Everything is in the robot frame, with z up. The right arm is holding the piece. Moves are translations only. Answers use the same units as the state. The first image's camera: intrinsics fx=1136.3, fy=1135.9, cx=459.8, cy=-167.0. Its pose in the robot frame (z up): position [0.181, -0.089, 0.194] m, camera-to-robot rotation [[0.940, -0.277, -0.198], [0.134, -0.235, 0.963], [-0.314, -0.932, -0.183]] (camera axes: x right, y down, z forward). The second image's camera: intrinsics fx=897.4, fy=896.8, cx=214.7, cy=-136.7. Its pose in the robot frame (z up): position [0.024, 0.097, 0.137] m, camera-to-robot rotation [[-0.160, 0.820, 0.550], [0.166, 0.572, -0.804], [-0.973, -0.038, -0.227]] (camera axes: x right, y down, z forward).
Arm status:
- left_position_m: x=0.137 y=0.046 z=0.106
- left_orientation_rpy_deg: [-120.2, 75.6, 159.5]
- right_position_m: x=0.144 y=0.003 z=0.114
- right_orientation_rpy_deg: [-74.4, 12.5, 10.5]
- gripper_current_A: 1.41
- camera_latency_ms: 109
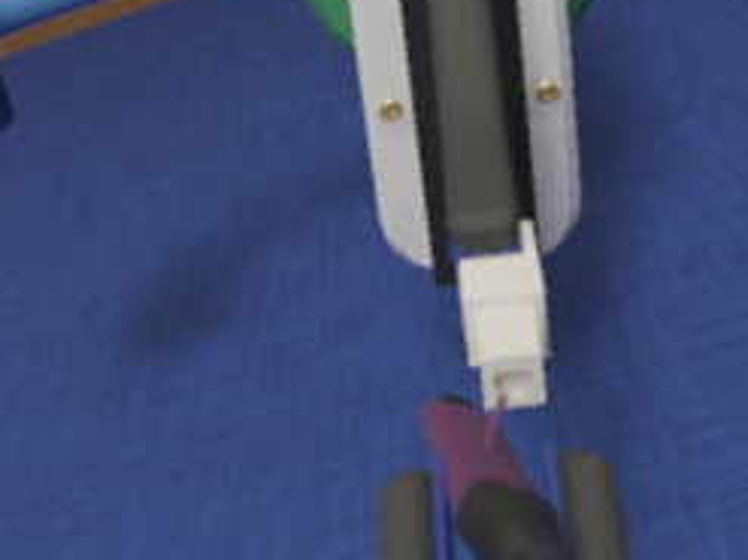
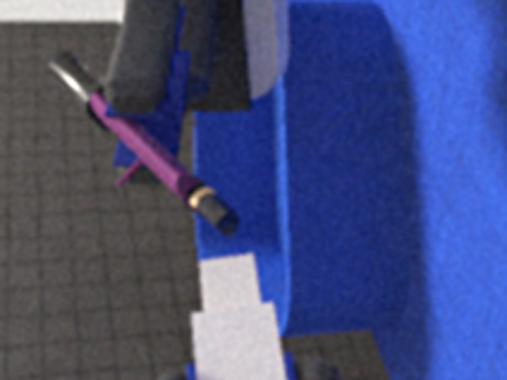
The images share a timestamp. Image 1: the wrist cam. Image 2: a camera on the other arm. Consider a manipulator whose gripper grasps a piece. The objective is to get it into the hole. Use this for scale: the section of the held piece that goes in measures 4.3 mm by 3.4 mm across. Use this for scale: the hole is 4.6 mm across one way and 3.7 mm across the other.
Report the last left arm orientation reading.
[-120.2, 75.6, 159.5]
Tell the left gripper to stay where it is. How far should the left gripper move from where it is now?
x=0.000 y=0.000 z=0.000
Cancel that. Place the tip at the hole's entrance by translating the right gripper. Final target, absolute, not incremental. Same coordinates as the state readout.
x=0.151 y=0.006 z=0.113
